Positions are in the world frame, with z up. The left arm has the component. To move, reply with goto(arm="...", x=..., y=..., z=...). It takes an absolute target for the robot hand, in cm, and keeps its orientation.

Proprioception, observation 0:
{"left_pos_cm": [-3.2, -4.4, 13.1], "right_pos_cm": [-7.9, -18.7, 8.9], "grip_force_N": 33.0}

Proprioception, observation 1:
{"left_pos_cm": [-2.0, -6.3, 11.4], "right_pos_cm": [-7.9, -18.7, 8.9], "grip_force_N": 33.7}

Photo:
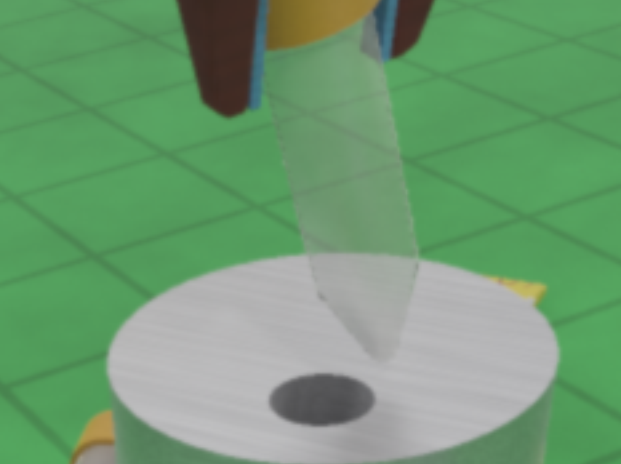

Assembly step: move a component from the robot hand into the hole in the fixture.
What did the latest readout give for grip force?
33.7 N
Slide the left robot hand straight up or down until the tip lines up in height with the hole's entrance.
goto(arm="left", x=-2.0, y=-6.3, z=10.9)
